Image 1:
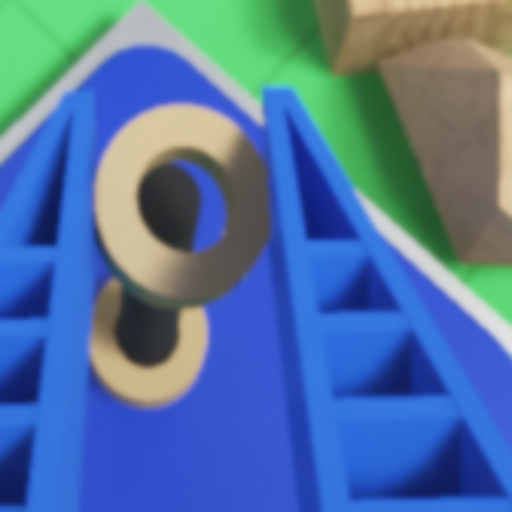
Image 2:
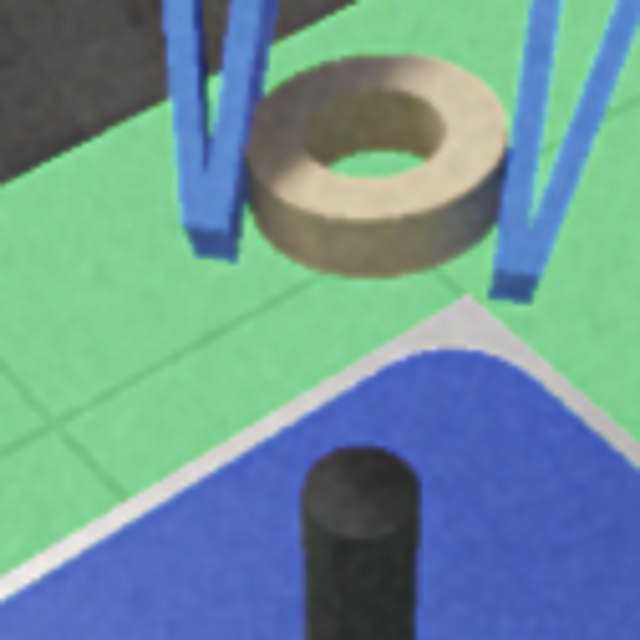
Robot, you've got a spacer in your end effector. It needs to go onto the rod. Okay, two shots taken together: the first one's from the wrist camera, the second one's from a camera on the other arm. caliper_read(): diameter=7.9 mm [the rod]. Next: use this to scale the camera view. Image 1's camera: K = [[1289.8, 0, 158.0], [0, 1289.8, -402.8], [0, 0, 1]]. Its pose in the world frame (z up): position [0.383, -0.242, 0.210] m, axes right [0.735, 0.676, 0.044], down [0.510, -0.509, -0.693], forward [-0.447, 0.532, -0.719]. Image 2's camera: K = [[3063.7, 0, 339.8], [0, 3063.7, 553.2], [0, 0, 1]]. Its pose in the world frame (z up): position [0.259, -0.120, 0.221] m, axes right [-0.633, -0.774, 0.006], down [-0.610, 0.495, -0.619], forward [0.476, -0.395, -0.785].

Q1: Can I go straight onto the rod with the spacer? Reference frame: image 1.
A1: No. Swing the spacer's upper end 6 degrees left and 4 degrees away from the camera, pivoting on its bottom. Move the spacer 1 mm left and 7 mm away from the camera. Then slide it straight on.
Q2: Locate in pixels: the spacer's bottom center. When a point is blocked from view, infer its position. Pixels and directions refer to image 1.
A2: [177, 212]
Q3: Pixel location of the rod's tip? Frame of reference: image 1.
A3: [165, 199]
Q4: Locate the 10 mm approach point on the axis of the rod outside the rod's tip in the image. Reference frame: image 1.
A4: [169, 164]
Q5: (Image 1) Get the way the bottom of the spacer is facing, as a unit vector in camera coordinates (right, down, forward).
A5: [-0.13, 0.62, 0.77]
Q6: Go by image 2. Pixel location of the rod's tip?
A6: [361, 490]
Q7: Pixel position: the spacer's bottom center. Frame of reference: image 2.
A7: [378, 197]
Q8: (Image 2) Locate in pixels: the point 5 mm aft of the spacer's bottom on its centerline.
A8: [374, 133]
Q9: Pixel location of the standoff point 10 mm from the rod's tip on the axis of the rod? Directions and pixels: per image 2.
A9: [363, 388]
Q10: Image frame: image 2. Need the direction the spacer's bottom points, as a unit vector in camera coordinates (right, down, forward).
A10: [0.07, 0.69, 0.72]
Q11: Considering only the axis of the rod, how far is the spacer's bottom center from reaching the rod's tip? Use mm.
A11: 19 mm
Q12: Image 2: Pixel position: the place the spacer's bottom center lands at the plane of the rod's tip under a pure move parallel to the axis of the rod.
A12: [374, 402]
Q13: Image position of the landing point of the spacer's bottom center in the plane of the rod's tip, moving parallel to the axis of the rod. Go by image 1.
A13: [167, 278]
